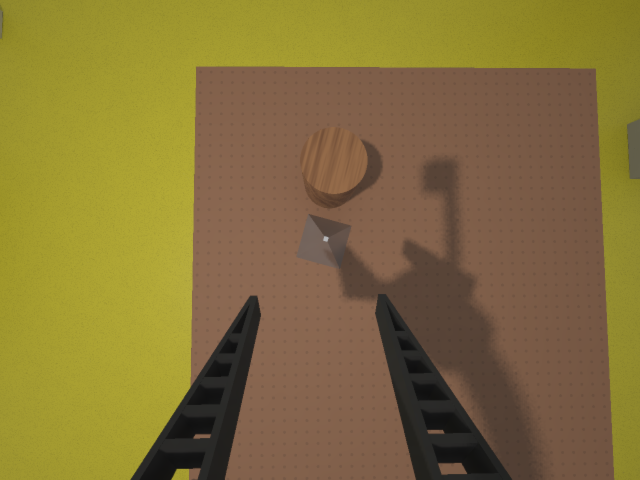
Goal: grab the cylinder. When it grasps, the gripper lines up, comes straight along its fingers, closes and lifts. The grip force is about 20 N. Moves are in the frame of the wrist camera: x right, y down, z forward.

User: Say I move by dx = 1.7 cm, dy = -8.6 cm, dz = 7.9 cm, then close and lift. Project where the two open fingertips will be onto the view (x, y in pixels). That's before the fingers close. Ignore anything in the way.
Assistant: (297, 191) and (375, 190)

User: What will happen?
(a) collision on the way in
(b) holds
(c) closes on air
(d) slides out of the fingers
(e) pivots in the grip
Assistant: c

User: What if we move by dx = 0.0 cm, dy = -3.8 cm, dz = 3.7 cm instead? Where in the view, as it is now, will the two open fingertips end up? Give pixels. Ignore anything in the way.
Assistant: (270, 243) and (365, 242)

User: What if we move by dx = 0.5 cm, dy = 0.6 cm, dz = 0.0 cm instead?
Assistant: (267, 315) and (384, 314)

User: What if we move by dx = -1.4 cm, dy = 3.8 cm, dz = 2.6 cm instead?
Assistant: (247, 348) and (348, 346)

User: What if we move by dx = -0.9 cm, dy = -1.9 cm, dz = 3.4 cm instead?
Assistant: (258, 268) and (354, 267)

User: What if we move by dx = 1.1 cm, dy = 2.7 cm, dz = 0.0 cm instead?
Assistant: (277, 348) and (394, 346)

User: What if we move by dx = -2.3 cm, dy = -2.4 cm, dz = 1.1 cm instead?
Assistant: (228, 264) and (338, 263)

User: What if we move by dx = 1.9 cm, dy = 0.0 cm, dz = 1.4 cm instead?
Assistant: (292, 300) and (400, 298)

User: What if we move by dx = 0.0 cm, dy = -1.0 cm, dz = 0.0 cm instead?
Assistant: (259, 288) and (376, 287)
